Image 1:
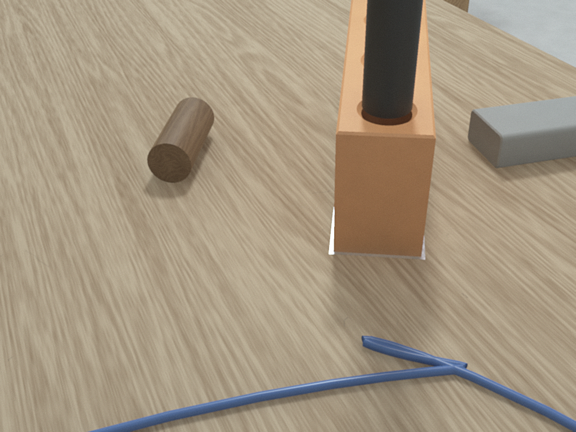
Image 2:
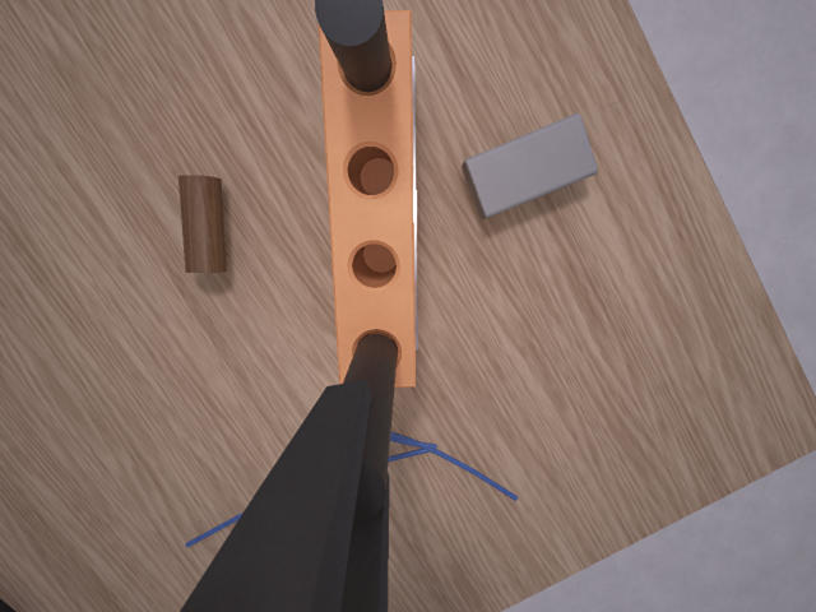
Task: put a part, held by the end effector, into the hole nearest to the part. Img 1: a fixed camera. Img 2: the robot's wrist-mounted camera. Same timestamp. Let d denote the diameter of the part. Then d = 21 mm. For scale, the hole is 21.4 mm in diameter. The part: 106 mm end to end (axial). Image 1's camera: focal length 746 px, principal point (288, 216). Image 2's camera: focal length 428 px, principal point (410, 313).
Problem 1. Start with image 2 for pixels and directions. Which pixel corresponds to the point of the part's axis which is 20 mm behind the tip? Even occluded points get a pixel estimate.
(373, 368)
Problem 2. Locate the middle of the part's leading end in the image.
(376, 354)
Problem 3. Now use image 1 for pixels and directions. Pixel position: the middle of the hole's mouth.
(387, 109)
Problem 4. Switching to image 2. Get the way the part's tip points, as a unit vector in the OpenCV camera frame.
[0.00, -0.24, 0.97]
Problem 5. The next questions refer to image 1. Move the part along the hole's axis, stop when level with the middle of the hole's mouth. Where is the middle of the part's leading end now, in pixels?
(386, 109)
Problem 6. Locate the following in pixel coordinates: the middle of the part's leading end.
(387, 105)
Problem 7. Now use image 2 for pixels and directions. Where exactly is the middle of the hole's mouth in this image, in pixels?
(376, 353)
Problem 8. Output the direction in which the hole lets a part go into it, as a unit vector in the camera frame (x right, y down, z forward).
[0.00, -0.25, 0.97]
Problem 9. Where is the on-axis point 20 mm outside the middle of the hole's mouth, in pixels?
(373, 367)
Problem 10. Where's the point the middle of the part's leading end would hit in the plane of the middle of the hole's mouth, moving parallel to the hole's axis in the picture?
(376, 352)
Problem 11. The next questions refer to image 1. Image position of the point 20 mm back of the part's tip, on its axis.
(390, 61)
